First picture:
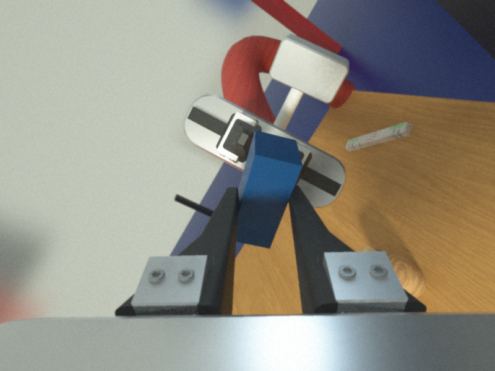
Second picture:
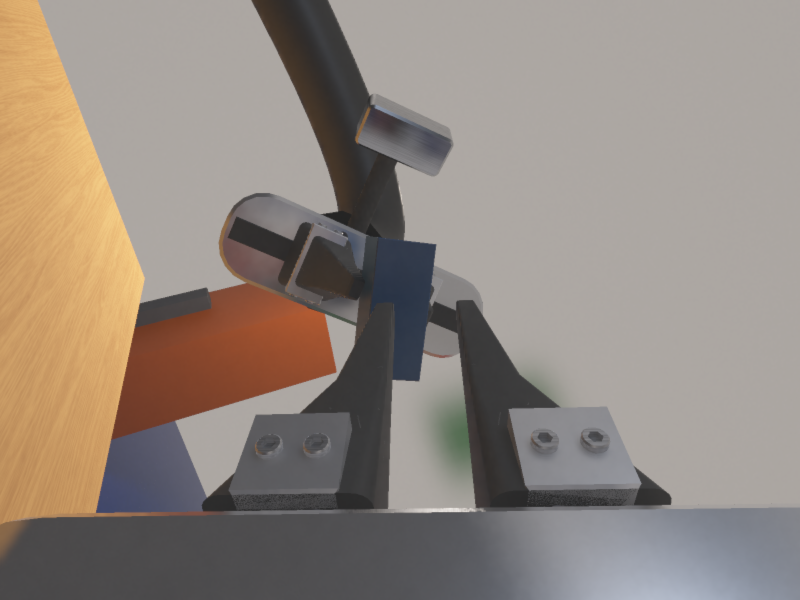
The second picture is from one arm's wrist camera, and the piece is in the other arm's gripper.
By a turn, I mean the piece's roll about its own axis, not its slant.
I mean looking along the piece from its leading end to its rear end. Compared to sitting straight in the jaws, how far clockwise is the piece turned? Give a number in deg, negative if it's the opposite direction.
-17
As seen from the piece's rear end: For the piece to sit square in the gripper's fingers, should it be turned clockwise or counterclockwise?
counterclockwise
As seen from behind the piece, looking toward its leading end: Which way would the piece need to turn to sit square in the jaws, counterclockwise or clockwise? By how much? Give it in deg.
17 degrees counterclockwise
